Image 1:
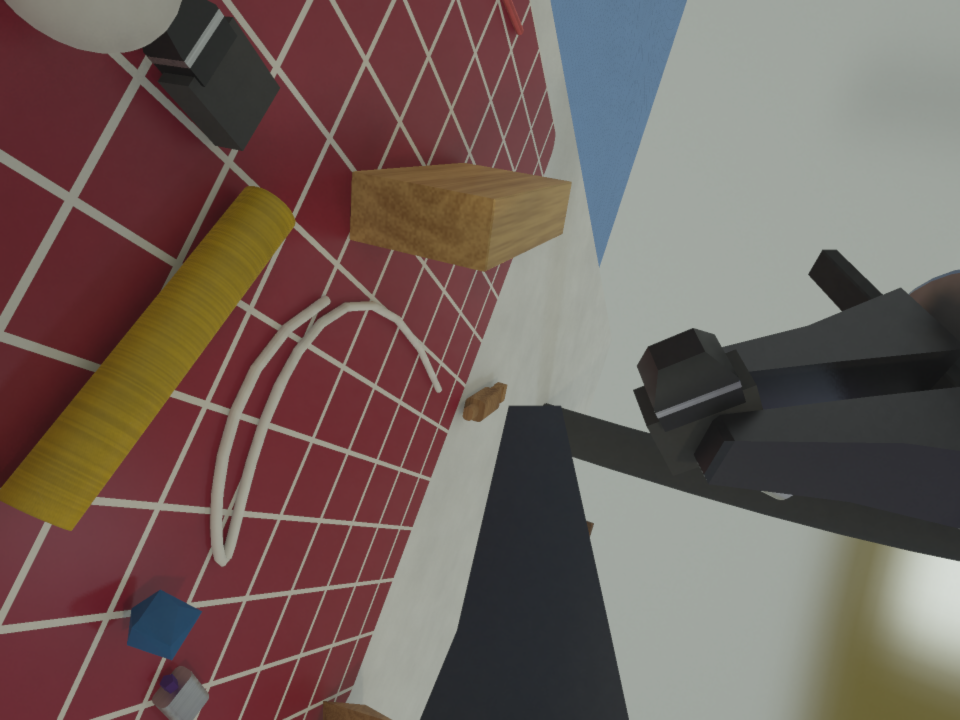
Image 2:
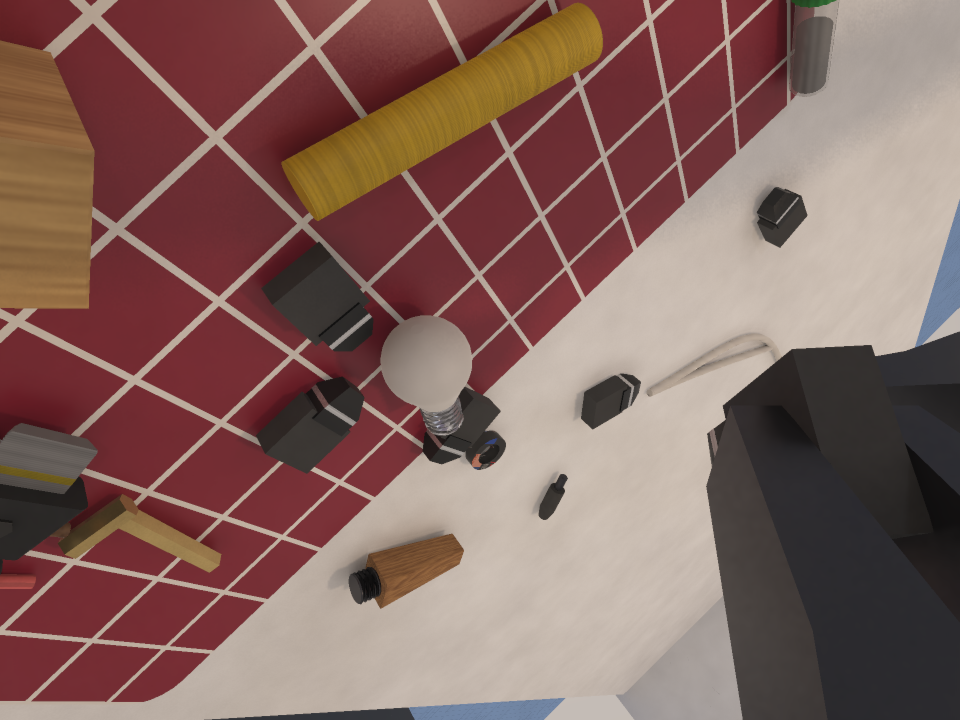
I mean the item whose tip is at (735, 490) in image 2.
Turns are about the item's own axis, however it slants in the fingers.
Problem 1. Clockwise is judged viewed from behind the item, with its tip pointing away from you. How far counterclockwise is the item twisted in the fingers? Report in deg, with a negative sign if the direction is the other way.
3
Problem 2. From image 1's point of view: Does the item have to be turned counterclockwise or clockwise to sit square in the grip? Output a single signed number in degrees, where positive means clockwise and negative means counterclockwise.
-3
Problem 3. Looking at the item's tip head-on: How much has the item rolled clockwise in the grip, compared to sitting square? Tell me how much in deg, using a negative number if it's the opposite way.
3
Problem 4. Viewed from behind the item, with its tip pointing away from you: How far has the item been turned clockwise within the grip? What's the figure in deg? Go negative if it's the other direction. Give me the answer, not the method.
-3
